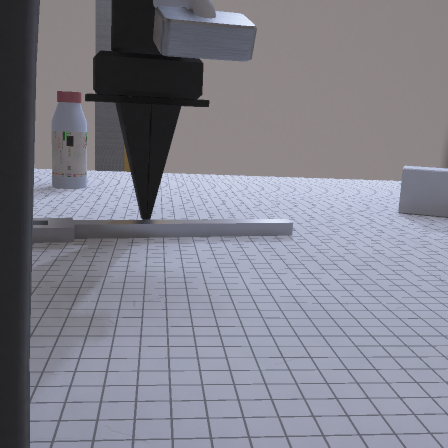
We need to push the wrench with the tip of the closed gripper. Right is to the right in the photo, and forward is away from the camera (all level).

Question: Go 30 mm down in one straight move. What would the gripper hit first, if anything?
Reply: The table
